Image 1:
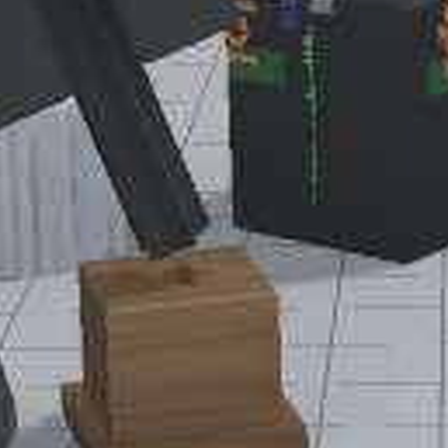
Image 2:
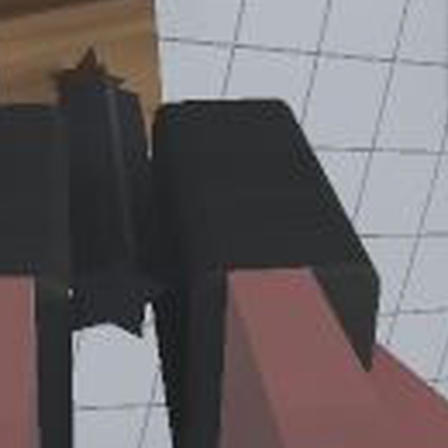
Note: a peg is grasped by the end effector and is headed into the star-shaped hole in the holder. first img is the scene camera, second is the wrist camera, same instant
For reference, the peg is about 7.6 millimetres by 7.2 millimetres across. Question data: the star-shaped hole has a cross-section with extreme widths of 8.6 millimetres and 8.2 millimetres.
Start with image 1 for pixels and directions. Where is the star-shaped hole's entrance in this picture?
[176, 275]
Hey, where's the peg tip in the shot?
[176, 243]
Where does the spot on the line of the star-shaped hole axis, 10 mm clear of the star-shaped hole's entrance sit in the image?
[172, 178]
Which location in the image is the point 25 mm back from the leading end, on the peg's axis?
[79, 19]
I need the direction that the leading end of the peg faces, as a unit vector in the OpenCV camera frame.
[0.36, 0.91, 0.21]
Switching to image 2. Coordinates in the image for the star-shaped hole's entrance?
[82, 89]
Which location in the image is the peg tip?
[96, 100]
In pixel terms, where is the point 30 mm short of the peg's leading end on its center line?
[110, 248]
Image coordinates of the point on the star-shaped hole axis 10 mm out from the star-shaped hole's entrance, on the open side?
[124, 122]
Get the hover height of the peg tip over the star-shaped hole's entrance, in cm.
0.33 cm
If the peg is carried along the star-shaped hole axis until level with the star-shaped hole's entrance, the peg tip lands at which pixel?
[83, 90]
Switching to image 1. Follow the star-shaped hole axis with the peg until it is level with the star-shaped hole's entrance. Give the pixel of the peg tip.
[177, 276]
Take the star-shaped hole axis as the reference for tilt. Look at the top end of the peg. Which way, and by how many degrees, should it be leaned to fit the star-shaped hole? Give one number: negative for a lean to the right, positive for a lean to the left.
-20°
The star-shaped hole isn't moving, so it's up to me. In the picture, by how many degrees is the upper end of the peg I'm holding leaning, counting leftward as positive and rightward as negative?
20°
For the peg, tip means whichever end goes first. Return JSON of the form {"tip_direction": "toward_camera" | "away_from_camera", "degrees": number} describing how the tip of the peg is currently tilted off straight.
{"tip_direction": "away_from_camera", "degrees": 4}
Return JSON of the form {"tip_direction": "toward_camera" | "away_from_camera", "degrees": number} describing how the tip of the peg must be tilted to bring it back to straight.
{"tip_direction": "toward_camera", "degrees": 4}
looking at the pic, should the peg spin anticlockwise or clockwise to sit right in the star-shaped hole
clockwise
